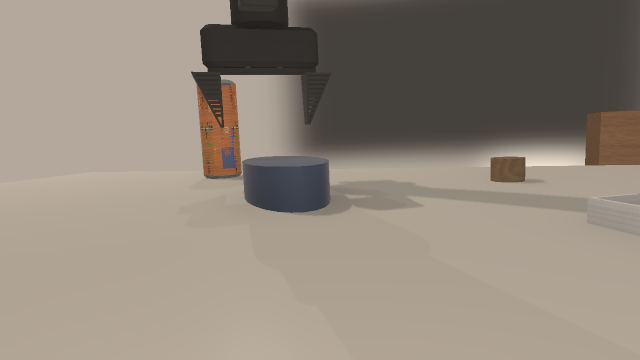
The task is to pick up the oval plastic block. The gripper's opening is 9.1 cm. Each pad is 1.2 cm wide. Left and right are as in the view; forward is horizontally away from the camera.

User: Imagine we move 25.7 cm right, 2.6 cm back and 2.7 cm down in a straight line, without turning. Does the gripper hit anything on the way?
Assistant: No.
